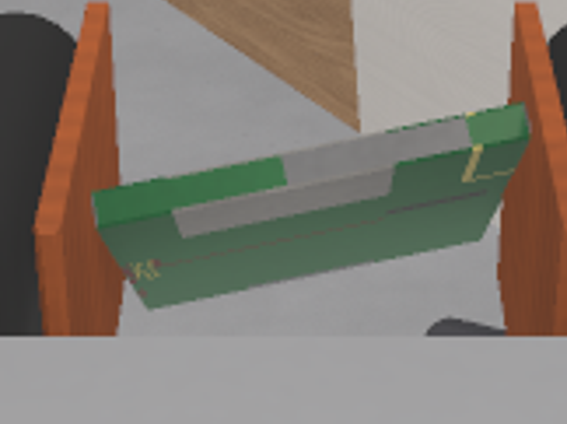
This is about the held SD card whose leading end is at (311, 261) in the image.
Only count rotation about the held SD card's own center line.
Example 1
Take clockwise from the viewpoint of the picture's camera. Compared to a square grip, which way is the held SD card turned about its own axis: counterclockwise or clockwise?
Counterclockwise
